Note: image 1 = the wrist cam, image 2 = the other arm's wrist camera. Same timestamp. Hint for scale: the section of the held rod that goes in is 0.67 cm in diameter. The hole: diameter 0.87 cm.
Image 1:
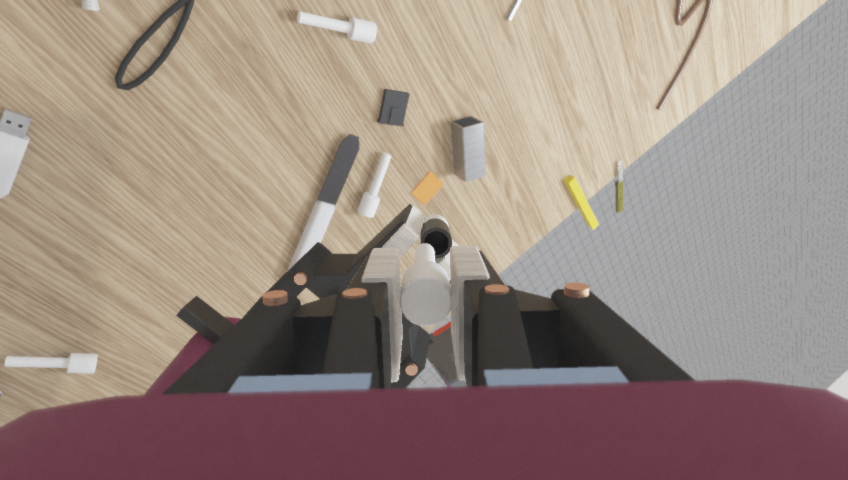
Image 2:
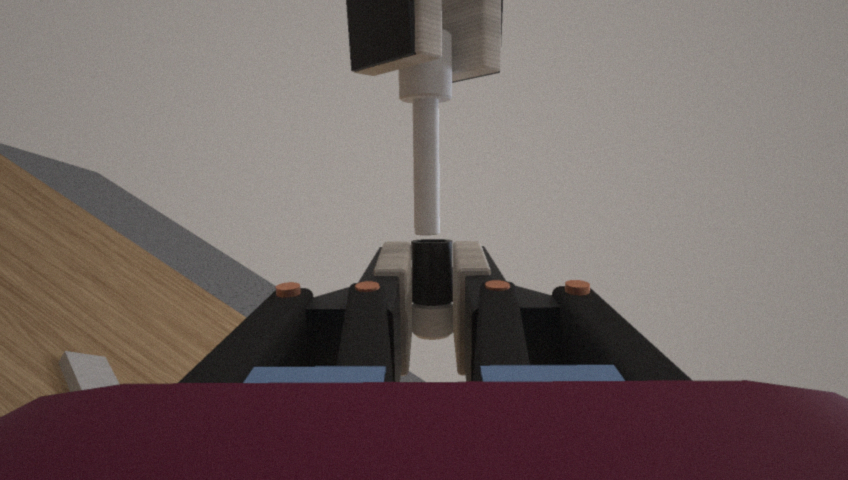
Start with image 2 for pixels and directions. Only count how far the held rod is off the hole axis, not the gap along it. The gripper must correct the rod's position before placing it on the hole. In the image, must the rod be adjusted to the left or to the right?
To the right
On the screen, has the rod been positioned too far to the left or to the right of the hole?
It has been positioned too far to the left.
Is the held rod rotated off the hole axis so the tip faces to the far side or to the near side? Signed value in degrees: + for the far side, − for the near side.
0
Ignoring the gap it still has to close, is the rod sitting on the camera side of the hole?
Yes
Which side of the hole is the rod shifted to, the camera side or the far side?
The camera side, 4.8 mm.
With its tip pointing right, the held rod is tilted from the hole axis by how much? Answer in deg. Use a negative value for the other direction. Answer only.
0
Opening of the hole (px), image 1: [436, 243]
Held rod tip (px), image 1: [424, 252]
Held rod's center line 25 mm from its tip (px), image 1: [425, 273]
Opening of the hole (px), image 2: [431, 240]
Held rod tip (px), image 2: [427, 234]
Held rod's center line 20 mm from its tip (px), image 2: [426, 157]
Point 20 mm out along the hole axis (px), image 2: [431, 166]
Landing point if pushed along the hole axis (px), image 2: [427, 242]
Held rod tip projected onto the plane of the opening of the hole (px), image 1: [424, 250]
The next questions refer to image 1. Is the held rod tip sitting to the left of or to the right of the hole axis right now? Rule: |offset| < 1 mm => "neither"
Left
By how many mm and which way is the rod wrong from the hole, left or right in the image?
4.1 mm left
